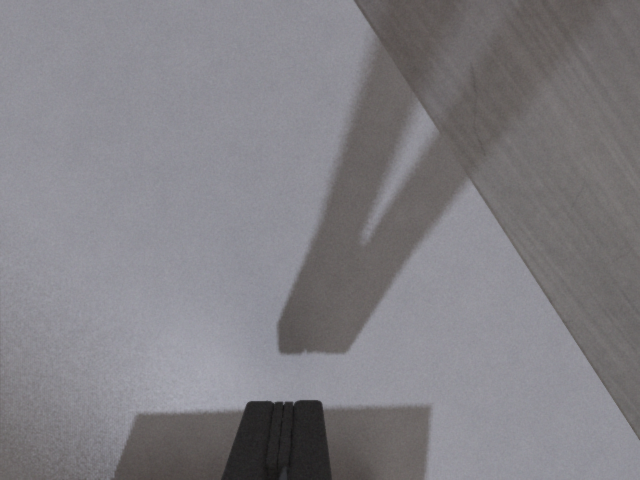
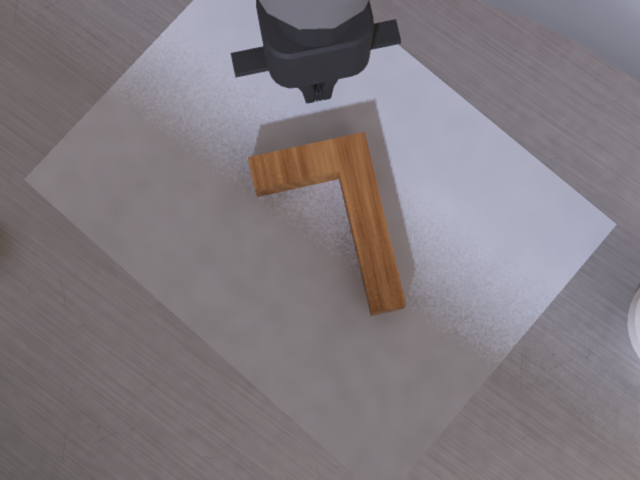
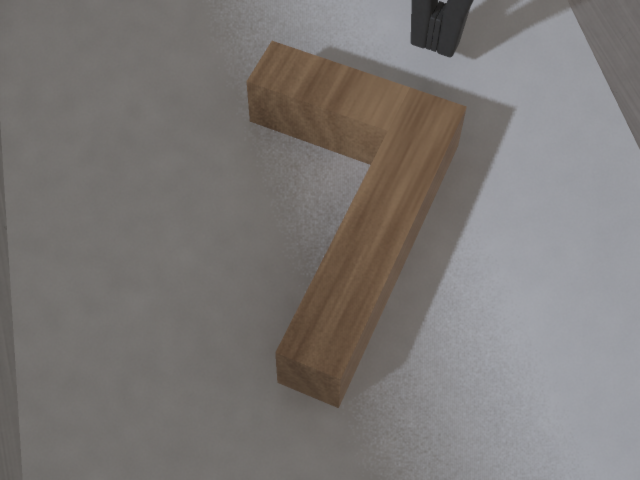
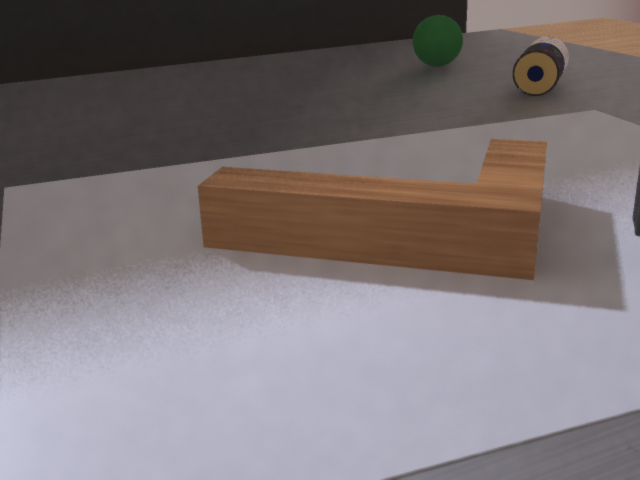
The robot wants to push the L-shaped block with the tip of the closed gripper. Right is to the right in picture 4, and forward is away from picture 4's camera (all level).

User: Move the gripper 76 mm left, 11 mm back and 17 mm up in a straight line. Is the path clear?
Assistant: No.
